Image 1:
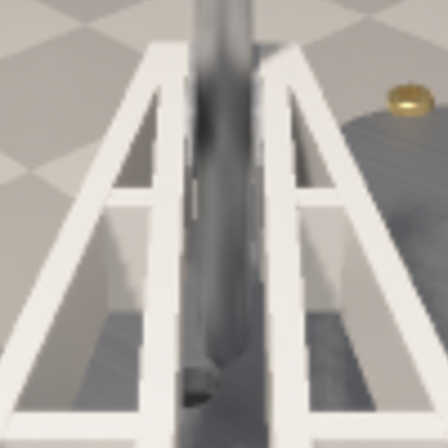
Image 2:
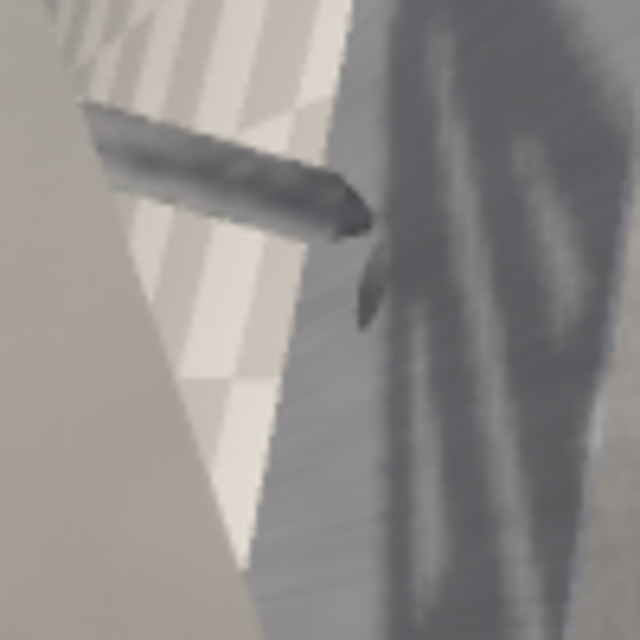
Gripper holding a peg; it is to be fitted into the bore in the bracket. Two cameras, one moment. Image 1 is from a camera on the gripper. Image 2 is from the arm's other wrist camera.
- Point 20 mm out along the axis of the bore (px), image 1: (172, 227)
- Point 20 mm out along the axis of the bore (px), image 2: (103, 207)
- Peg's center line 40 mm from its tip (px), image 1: (223, 48)
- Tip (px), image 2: (370, 222)
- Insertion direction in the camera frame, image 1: [0.07, 0.93, 0.37]

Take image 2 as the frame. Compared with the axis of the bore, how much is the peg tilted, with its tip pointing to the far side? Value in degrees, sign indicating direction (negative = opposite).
7

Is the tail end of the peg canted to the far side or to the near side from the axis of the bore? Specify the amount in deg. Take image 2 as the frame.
Near side, 7°
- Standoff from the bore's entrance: 1.5 mm
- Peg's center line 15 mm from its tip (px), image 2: (173, 165)
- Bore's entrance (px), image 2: (372, 283)
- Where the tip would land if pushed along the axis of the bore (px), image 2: (390, 227)
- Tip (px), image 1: (223, 364)
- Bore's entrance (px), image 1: (188, 387)
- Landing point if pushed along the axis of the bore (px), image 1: (224, 376)

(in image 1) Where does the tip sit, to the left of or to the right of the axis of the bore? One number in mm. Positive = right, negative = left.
4.0
